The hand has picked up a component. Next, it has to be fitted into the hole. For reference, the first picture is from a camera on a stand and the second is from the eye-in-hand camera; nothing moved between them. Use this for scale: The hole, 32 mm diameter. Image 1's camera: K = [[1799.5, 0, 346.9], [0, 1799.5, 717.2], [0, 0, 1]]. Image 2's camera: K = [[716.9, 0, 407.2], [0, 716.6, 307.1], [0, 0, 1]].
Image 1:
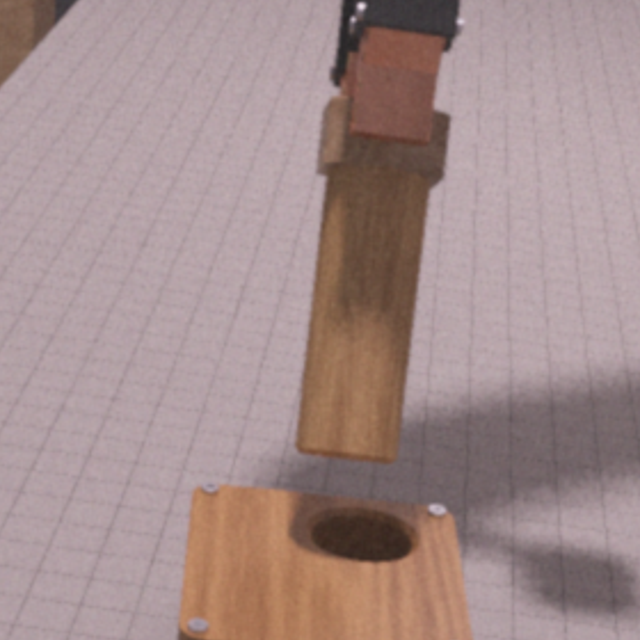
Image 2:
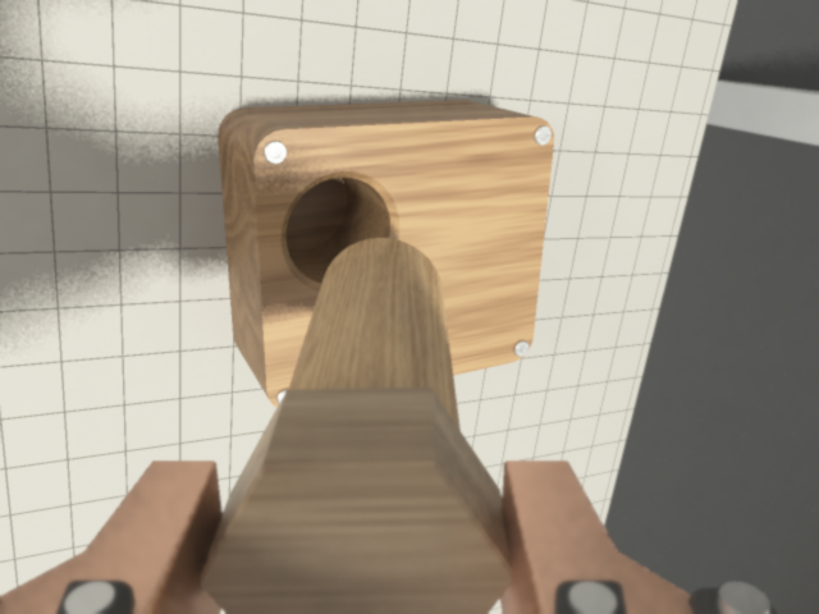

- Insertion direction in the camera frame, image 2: [-0.44, -0.36, 0.82]
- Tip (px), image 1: (345, 458)
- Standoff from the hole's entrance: 25.6 mm
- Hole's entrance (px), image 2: (342, 234)
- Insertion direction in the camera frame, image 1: [-0.13, 0.82, 0.55]
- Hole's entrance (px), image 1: (362, 534)
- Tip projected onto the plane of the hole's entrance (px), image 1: (334, 532)
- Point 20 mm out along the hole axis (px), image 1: (371, 476)
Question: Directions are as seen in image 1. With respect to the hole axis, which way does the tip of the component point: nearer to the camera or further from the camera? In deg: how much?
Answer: Nearer, 26°
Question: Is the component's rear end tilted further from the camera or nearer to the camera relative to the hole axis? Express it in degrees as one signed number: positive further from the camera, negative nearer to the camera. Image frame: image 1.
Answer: 26
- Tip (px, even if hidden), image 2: (382, 293)
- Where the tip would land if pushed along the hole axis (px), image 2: (345, 263)
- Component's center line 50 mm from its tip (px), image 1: (365, 291)
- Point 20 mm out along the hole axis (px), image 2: (370, 255)
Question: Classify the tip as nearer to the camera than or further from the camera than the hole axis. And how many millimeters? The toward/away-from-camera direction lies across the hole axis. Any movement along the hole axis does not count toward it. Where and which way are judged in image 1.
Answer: Nearer, 1.8 mm
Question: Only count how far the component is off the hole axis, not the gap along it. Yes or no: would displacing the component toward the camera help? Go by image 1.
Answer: No
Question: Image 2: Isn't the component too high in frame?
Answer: No
